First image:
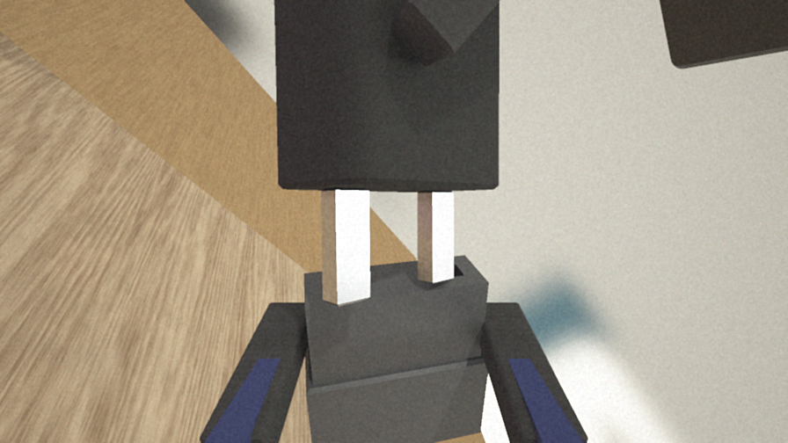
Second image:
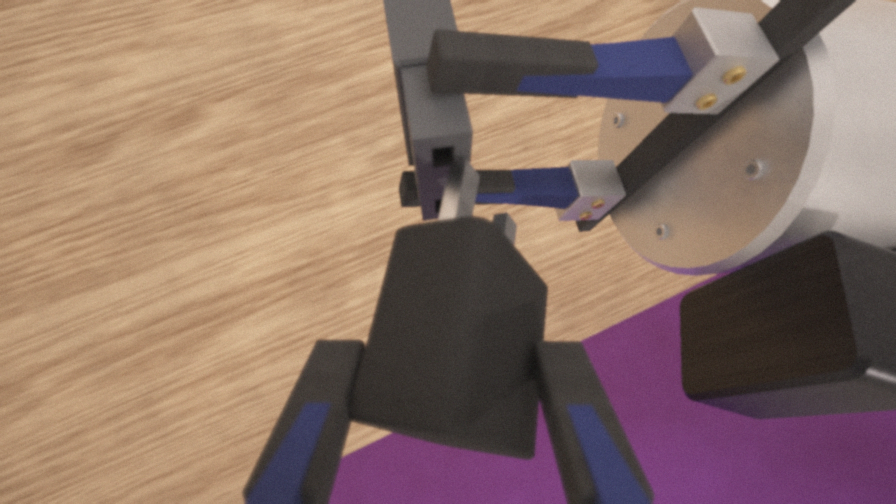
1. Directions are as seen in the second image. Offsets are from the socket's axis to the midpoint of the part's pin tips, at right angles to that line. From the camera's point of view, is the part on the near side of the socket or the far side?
The far side.

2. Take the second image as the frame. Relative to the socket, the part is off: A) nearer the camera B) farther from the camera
B

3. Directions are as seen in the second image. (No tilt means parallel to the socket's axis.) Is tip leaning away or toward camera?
away

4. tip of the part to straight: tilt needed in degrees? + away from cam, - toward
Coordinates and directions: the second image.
-7°

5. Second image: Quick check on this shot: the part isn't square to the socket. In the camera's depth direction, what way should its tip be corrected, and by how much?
Toward the camera, 7°

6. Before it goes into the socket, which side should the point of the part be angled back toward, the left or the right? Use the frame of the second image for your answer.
It should be angled back toward the left.

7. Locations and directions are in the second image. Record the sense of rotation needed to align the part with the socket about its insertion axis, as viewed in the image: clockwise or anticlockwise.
clockwise

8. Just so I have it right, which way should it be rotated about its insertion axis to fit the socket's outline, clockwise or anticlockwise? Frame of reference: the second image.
Clockwise

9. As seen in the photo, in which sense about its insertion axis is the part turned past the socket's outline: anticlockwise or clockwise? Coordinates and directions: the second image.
anticlockwise

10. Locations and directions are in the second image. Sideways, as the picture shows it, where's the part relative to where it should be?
Too far right

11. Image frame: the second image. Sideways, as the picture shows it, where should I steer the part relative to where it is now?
Further left

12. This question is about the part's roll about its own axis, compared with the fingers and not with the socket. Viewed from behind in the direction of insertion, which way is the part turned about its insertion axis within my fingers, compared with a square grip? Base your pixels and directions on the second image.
Anticlockwise

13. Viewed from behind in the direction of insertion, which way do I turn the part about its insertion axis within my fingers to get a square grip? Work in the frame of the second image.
Clockwise
